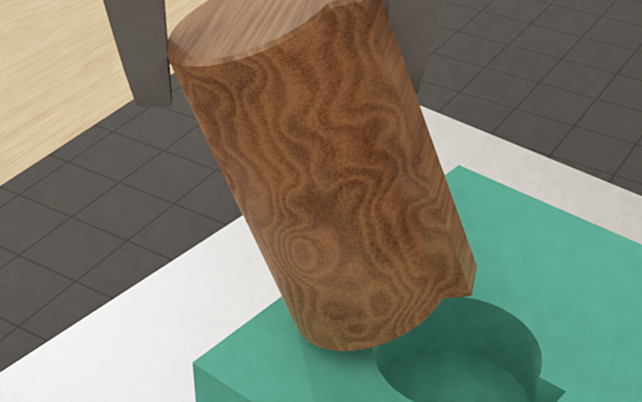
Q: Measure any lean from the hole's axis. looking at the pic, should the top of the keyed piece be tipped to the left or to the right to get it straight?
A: right
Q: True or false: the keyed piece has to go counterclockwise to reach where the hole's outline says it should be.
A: False.
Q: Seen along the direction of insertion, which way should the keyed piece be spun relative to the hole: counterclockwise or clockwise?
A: It should be spun clockwise.
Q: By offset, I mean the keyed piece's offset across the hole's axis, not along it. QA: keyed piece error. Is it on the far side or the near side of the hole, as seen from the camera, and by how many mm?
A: Far side, 9.7 mm
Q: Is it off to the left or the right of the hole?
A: left
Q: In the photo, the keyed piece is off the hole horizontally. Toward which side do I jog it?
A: The right side
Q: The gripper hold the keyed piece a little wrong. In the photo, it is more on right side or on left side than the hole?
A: Left side
